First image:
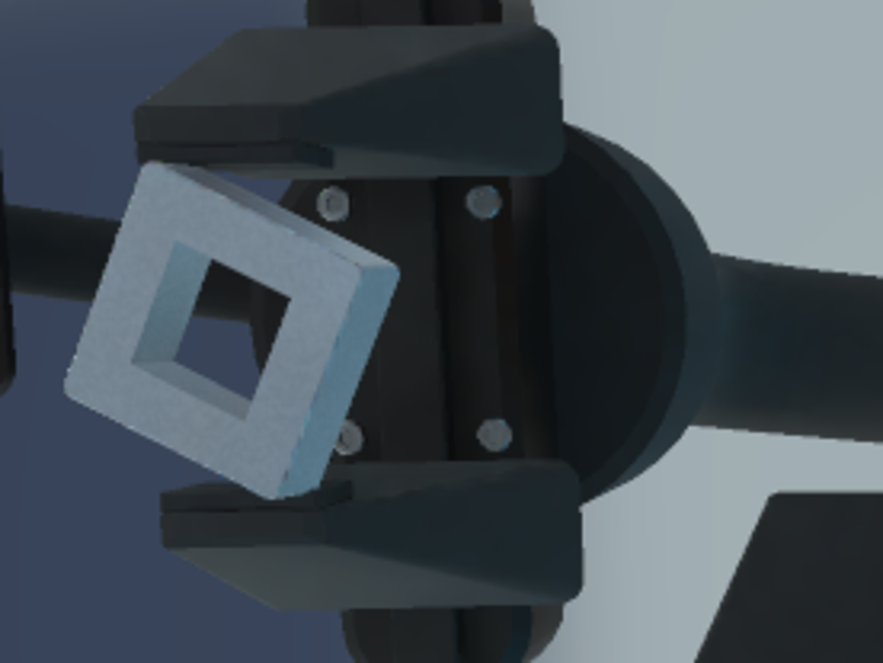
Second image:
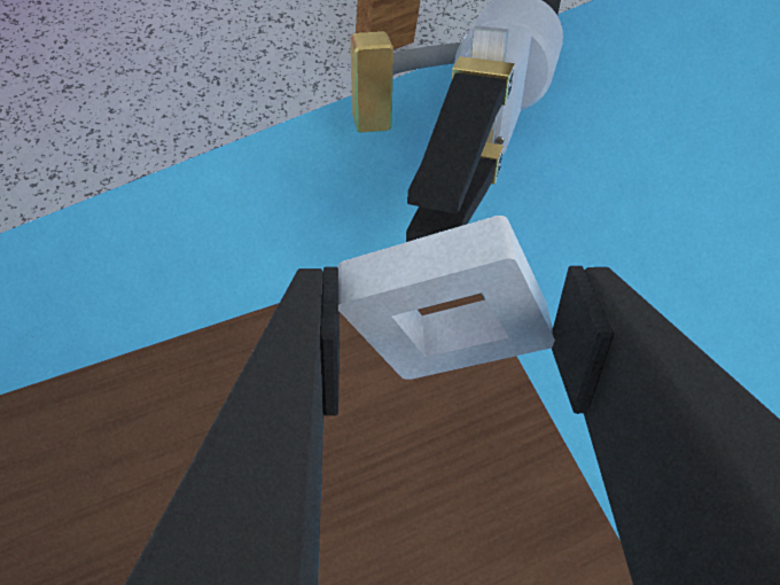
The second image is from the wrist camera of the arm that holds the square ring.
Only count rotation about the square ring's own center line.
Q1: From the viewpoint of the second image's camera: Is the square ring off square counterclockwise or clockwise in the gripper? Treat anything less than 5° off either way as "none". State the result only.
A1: counterclockwise
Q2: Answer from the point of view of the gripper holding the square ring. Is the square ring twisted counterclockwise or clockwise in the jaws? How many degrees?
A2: 26° counterclockwise
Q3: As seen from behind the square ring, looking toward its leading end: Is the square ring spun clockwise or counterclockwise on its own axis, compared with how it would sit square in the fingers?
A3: counterclockwise
